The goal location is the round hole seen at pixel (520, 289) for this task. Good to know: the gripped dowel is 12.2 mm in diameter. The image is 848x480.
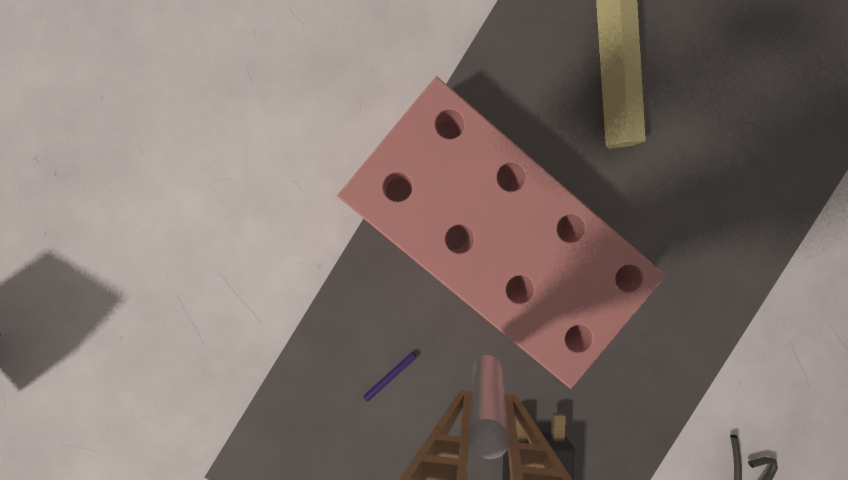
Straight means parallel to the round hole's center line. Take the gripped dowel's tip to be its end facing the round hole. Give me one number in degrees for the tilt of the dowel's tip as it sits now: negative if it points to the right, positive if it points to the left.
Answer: -12°
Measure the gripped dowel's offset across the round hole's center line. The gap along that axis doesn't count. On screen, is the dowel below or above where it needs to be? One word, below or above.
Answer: below
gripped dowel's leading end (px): (487, 368)
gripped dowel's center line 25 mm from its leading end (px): (487, 396)
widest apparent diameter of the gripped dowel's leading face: 29 px
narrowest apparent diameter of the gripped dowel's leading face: 27 px
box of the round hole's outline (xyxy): [506, 275, 534, 303]
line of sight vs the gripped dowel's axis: 22°
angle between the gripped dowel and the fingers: 7°
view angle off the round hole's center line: 20°
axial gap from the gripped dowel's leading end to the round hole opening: 22.4 mm
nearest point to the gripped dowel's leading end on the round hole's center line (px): (536, 299)
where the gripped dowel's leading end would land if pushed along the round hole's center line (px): (477, 351)
